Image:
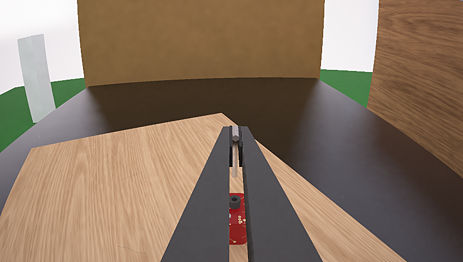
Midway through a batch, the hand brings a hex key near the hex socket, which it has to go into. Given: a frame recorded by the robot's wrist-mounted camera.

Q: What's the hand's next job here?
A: It's lined up and straight, so push it straight in.

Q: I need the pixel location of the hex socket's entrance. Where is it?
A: (234,199)

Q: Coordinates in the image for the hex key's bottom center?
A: (234,176)

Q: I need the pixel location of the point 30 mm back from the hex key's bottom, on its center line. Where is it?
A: (235,136)

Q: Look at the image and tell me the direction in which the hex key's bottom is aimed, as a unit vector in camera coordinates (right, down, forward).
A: [0.00, 0.91, 0.41]

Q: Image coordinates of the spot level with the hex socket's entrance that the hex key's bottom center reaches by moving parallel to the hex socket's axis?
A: (234,199)

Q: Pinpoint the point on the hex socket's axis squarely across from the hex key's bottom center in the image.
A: (234,176)
